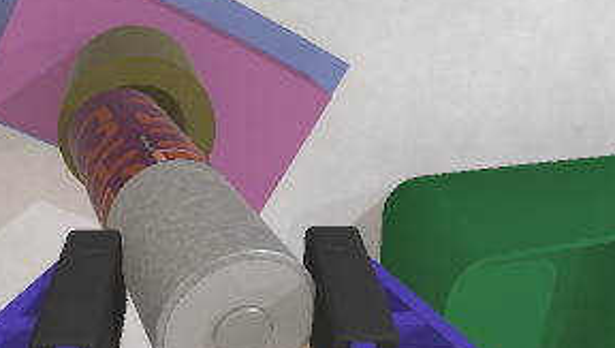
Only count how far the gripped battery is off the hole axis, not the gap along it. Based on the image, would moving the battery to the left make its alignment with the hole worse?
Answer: Yes

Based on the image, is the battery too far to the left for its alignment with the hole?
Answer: Yes

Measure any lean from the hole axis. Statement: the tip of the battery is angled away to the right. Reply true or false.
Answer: false

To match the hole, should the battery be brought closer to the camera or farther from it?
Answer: Farther
